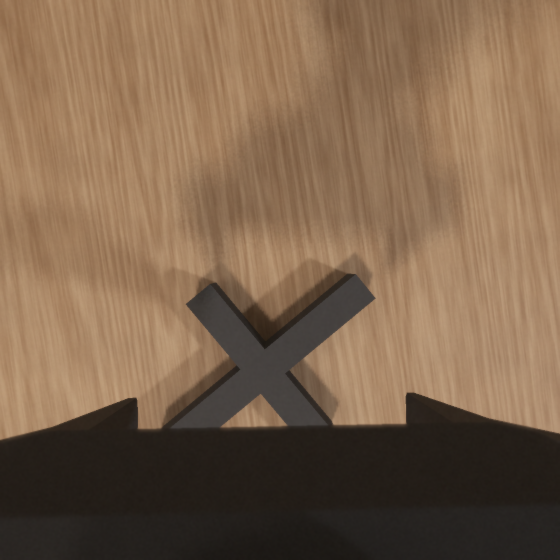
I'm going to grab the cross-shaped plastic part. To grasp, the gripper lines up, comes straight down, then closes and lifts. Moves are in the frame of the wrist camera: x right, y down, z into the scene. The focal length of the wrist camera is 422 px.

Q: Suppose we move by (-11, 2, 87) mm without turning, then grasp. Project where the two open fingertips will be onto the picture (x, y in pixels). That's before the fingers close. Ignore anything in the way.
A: (171, 371) and (339, 368)

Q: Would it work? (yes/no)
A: yes
